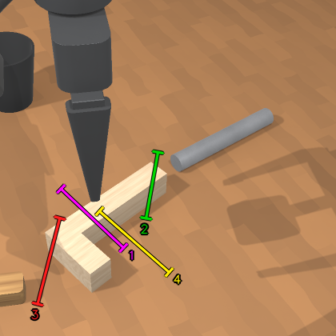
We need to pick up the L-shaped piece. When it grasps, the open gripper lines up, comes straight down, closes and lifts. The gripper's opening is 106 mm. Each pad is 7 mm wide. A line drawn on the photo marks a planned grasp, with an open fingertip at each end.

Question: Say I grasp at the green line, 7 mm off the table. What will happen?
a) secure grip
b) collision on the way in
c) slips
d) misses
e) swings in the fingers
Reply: c
